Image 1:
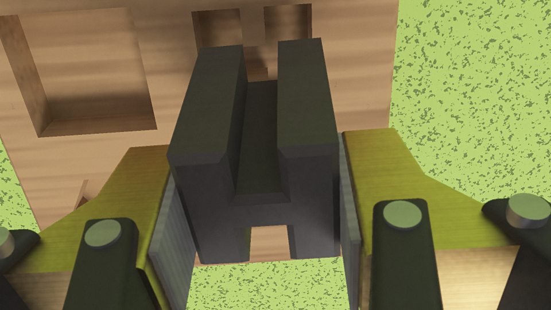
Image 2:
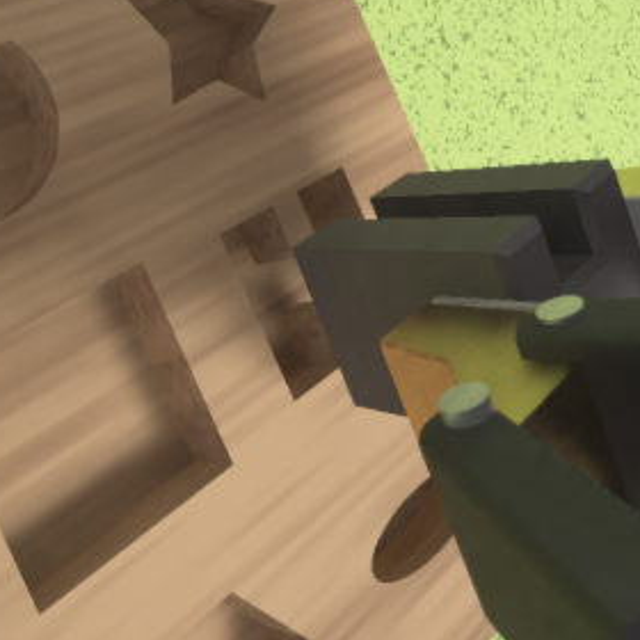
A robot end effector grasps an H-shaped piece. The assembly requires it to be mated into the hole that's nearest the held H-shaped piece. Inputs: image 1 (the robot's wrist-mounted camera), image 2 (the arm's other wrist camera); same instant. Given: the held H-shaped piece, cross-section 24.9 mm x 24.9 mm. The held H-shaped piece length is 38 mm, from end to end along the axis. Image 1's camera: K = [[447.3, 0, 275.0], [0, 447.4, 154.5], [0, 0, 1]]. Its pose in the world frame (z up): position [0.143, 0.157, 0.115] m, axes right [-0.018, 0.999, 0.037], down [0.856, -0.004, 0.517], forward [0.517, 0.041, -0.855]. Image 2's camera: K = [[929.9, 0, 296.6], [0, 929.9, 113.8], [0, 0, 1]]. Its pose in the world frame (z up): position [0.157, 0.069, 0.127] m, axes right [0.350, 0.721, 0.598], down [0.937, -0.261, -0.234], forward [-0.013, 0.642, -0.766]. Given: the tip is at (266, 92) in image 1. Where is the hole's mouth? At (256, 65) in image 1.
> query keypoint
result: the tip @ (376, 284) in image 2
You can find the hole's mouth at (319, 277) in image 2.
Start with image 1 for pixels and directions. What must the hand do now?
Swing the H-shaped piece's back end 2.6° to the right and 7.2° toward the viewer, pivoting on its tip. Twist it 2.4° clockwise, as seen from its back end. Move the H-shaped piece 2 mm to the left and 3 mm toward the viewer. Then guide it straight in.
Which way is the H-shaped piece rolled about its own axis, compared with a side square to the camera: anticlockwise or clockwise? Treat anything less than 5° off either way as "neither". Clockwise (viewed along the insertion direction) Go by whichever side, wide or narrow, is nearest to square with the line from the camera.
Anticlockwise
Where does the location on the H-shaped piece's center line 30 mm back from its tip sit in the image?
(262, 181)
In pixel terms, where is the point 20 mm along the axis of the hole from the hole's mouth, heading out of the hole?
(256, 99)
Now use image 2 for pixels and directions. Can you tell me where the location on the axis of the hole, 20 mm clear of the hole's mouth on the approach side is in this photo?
(408, 263)
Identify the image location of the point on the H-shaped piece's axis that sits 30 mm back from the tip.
(539, 294)
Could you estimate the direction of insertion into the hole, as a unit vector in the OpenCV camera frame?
[-0.60, 0.23, 0.77]
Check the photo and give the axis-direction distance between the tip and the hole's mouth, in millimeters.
9 mm
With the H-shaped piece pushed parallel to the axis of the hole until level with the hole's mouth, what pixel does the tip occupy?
(336, 290)
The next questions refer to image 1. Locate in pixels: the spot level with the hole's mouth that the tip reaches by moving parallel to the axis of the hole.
(265, 77)
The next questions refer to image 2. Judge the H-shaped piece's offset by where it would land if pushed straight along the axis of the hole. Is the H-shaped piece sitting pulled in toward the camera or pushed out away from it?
Pushed out away from the camera, 3 mm.
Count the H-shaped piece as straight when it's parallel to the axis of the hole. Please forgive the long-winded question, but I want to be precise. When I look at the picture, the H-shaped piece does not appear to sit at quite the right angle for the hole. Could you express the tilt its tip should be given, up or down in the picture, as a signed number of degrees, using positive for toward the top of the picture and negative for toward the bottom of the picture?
-7.7°
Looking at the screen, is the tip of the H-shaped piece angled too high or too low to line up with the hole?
Too high
